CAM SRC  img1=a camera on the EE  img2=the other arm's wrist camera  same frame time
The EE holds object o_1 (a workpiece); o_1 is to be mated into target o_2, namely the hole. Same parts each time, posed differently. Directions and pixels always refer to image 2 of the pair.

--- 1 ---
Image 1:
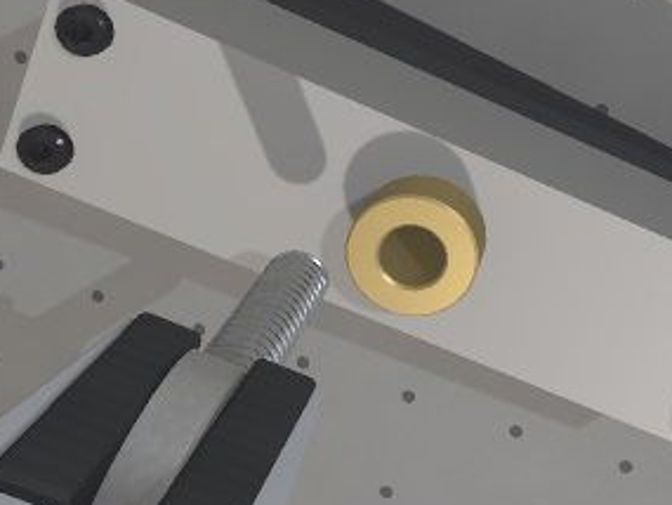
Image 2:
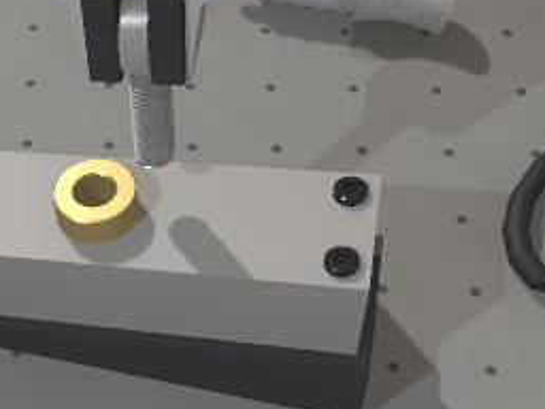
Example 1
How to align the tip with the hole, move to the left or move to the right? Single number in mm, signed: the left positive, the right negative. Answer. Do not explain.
13
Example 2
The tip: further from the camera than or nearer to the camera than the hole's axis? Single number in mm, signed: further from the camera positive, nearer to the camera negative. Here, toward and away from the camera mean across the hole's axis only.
3
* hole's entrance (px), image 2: (94, 189)

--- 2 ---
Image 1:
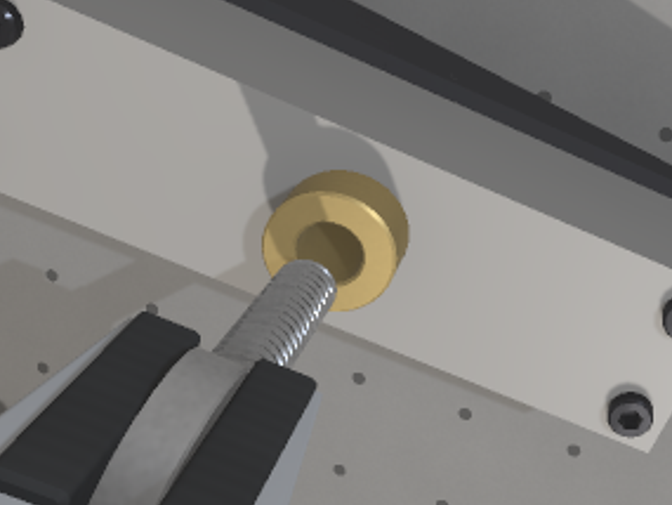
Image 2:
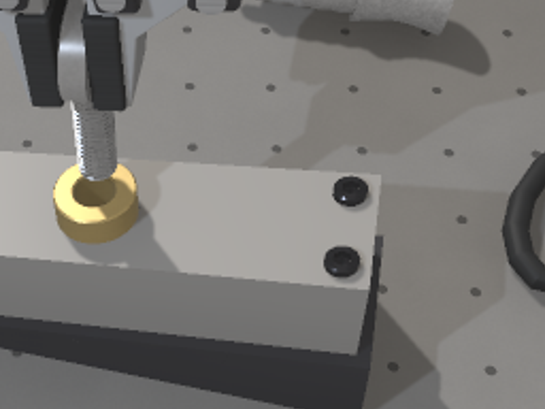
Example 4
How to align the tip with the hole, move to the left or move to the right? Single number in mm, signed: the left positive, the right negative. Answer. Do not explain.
1
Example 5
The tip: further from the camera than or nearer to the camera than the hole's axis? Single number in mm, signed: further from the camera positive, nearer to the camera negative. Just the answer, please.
3
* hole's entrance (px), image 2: (94, 189)

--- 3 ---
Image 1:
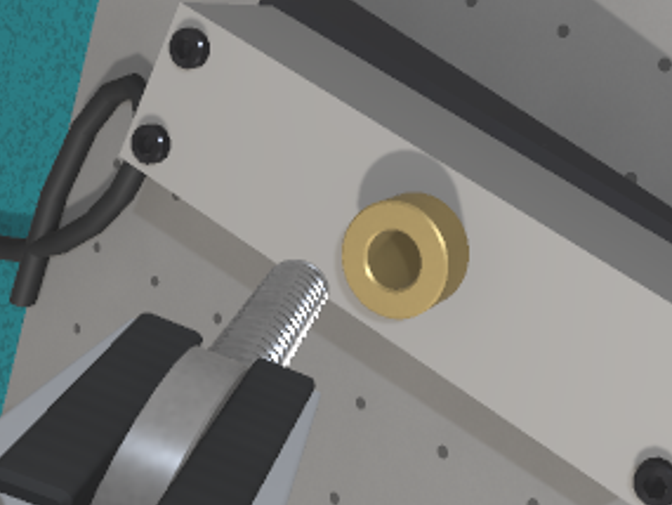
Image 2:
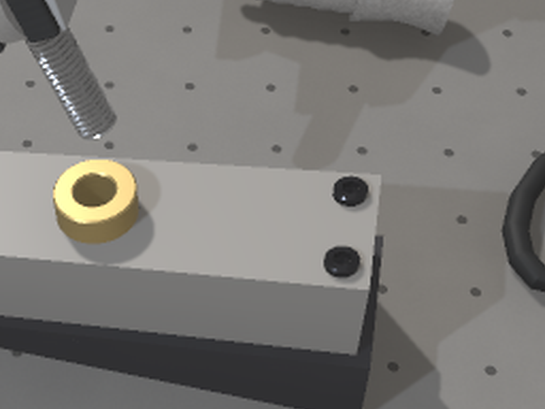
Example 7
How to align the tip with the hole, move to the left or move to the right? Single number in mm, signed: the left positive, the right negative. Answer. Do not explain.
2
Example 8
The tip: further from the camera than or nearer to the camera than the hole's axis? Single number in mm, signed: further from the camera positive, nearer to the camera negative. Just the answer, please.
-1
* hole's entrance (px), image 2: (94, 189)

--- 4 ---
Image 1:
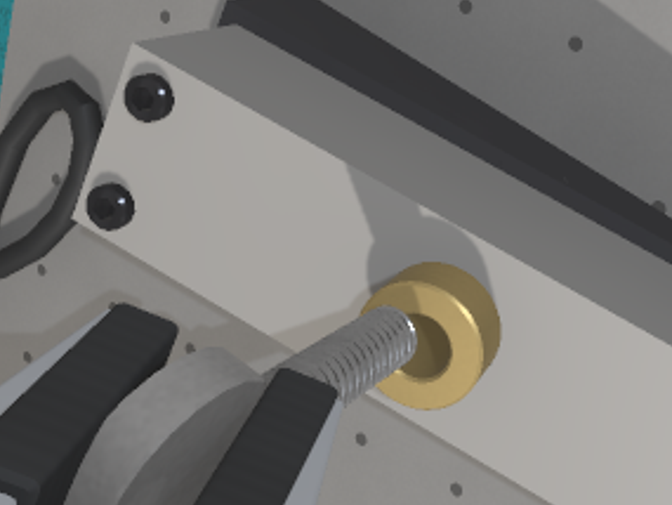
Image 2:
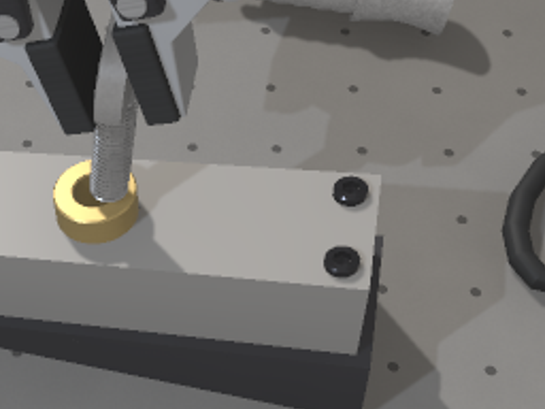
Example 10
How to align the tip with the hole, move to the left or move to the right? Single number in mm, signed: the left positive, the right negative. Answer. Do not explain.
3
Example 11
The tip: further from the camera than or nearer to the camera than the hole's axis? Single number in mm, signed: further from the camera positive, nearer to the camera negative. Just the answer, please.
-2
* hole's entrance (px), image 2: (94, 189)

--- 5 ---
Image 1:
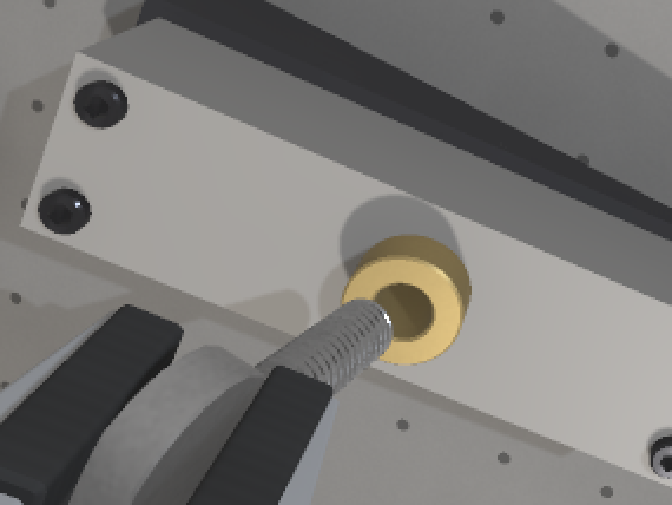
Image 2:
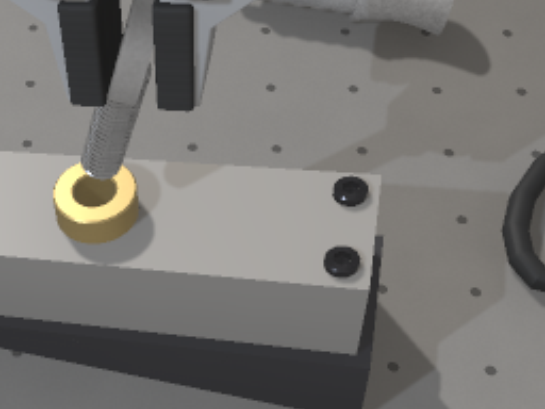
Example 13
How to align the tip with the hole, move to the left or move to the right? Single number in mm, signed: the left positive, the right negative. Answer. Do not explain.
2
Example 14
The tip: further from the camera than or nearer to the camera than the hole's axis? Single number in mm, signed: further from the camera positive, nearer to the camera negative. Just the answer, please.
-5
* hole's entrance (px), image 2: (94, 189)

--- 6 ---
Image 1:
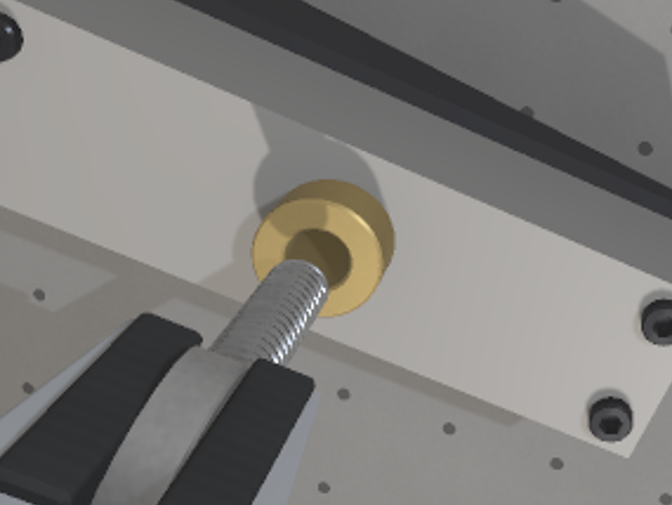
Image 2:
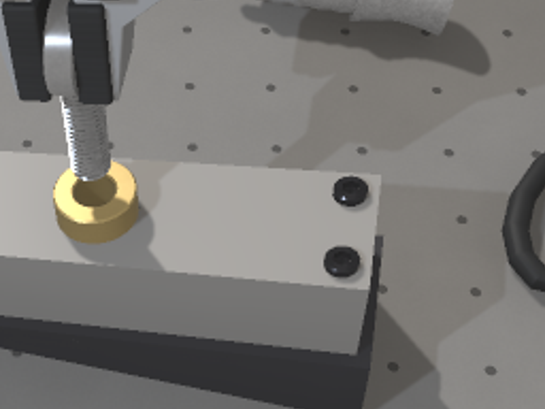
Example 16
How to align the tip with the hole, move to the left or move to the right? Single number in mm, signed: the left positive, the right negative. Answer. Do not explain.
0
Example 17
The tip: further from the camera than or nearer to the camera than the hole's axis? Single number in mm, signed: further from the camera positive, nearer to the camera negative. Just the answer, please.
0
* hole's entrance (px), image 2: (94, 189)
